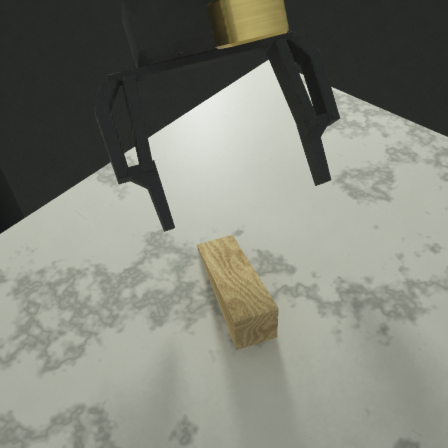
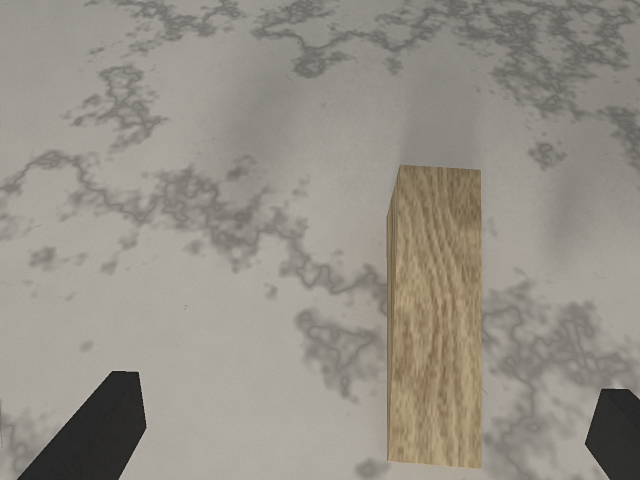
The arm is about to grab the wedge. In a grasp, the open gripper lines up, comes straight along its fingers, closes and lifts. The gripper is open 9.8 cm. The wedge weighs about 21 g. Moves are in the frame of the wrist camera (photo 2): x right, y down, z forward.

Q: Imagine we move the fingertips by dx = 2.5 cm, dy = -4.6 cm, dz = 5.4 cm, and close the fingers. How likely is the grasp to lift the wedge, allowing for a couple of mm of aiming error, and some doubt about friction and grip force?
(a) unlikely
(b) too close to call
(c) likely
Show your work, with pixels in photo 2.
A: Open fingertips: (280, 208) and (564, 216)
Their height above the table: 1.2 cm
Way in: clear.
The fingers overlap it by 2.4 cm from their tips.
Width at the pads: 2.4 cm
Once gripped, the pads press on it head-on.
Weight: about 21 g
Center of mass: (430, 279)
The pads can hold that.
Answer: c
